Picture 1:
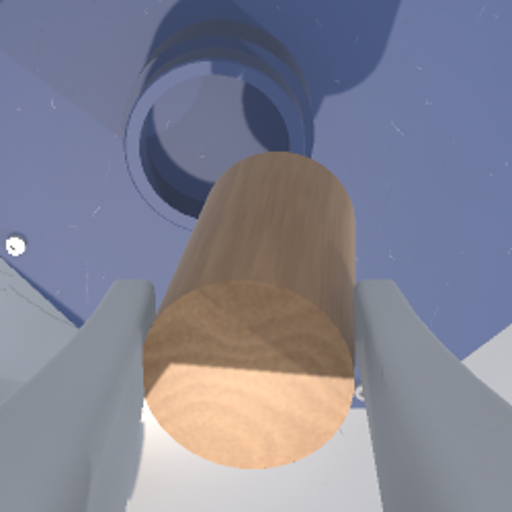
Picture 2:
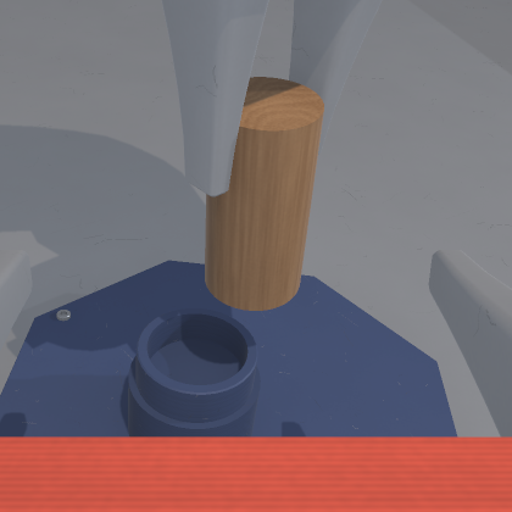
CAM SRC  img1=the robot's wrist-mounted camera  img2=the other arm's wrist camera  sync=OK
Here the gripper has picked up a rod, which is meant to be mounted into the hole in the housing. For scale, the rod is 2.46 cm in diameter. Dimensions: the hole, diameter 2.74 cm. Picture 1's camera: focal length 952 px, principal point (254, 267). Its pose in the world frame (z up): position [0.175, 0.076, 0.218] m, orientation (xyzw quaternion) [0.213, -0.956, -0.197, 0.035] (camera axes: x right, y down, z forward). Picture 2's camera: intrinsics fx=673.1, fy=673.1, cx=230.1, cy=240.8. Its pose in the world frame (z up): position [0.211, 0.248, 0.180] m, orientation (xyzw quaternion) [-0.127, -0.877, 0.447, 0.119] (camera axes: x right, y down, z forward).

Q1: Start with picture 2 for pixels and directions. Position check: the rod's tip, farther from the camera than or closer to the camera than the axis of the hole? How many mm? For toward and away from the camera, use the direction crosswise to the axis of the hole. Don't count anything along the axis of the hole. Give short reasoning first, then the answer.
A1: Picture 2: tip at (252, 277), hole at (197, 347)
Picture 1: tip at (278, 225), hole at (214, 150)
Let g be the gap along the axis, d the offset away from picture 2's camera, and s the offset to the right in picture 2
s ≈ 12.1 mm
In picture 2 it looks 18.9 mm out along the axis: 0.72 g + 0.69 d - 0.03 s = 18.9
In picture 1 it looks 9.7 mm out along the axis: 0.28 g - 0.77 d + 0.57 s = 9.7
Solving: g = 22.4 mm, d = 4.5 mm
Answer: farther, 4.5 mm
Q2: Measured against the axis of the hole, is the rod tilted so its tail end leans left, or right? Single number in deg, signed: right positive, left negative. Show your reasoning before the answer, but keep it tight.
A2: Tip at (252, 277)
30 mm back along its center line: (260, 179)
If it were straight, that would be at (267, 175)
The difference has a component of 6.6 px left
At about 4.33 px/mm, that's 6.6 / 4.33 = 1.5 mm
Its tail end leans asin(1.5 / 30) = 3° that way, so its tip points right
Answer: -3
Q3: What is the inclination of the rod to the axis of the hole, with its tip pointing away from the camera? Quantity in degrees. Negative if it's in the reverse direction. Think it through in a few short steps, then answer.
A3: Tip at (252, 277)
30 mm back along its center line: (260, 179)
If it were straight, that would be at (267, 175)
The difference has a component of 4.1 px closer to the camera
At about 2.13 px/mm, that's 4.1 / 2.13 = 1.9 mm
Its tail end leans asin(1.9 / 30) = 4° that way, so its tip points farther from the camera
Answer: +4
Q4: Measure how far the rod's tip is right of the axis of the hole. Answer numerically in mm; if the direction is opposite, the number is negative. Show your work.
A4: Tip at (252, 277), hole at (197, 347)
Gap along the axis ≈ 22.4 mm
Pushed straight in, it lands at (243, 340)
Its miss has a component of 44.3 px right
Scale that way ≈ 3.65 px/mm
Offset = 44.3 / 3.65 = 12.1 mm
Answer: +12.1
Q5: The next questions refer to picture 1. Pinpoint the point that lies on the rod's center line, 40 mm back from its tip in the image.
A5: (254, 340)
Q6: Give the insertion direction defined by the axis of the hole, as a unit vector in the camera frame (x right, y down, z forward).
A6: [0.02, -0.39, 0.92]
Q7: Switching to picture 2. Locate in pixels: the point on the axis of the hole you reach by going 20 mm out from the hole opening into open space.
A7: (203, 290)
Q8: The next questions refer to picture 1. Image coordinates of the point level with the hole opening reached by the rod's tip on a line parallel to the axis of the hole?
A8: (278, 182)
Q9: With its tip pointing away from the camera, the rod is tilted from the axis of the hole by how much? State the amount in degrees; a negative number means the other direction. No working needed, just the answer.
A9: -1
